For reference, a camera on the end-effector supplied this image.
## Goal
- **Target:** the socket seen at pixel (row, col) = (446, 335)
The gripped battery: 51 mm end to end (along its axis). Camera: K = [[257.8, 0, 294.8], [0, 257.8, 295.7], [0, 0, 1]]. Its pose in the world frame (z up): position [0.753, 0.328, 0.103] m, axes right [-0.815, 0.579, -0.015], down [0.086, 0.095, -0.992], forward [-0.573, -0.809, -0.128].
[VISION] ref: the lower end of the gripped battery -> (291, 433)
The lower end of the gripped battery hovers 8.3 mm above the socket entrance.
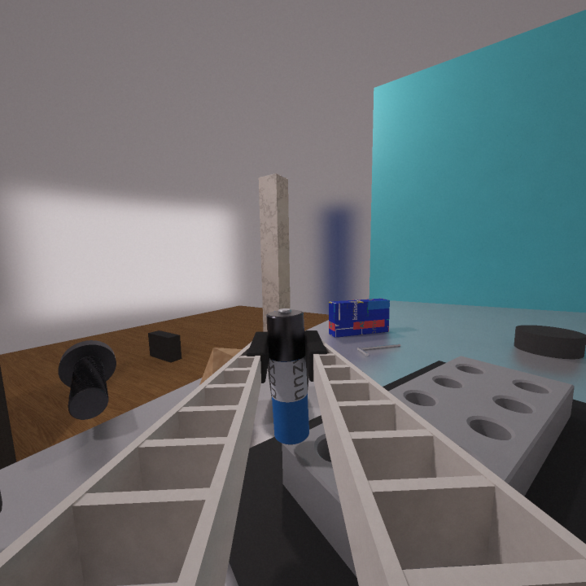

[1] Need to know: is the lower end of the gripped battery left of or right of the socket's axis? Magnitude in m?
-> Left, 0.018 m
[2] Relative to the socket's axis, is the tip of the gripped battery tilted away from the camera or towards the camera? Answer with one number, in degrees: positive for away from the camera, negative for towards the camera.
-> 0
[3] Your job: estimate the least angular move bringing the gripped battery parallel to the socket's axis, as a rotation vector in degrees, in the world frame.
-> [-1, -2, 0]
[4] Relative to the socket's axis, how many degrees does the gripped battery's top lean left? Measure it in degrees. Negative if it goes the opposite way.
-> 2
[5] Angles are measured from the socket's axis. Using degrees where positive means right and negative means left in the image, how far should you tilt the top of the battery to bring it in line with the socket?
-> 2°
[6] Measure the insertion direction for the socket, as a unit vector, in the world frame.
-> [0.00, 0.00, -1.00]
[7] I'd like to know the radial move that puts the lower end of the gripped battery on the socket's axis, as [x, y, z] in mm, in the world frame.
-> [-16.4, 8.4, 0.0]
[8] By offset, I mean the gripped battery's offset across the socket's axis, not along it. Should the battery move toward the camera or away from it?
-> away
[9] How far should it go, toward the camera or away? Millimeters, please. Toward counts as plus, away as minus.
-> -4 mm
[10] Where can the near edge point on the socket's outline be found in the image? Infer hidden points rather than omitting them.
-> (337, 460)
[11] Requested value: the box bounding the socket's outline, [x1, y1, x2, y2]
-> [317, 434, 354, 460]
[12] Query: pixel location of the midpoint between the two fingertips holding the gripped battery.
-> (286, 342)
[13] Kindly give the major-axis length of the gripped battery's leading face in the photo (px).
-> 35 px
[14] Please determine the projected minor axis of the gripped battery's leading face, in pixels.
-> 23 px
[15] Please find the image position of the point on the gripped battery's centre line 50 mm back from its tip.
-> (284, 312)
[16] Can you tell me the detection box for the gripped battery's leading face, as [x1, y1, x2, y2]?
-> [274, 422, 309, 445]
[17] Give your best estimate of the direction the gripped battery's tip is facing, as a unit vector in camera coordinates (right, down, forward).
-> [0.05, 0.99, 0.13]
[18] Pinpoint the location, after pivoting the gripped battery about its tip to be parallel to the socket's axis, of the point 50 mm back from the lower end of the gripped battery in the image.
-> (289, 312)
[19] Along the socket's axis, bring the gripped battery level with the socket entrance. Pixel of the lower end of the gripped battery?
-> (292, 451)
